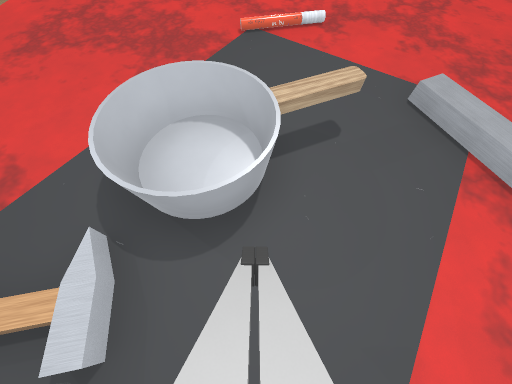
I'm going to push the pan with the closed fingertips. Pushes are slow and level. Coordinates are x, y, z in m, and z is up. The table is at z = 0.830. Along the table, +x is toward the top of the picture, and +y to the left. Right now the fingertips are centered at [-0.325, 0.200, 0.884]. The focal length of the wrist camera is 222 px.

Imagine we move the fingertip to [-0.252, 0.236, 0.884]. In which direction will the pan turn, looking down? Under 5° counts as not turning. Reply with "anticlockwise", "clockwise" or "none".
none

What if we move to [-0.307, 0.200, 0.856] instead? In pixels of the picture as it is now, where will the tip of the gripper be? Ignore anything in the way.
[255, 241]
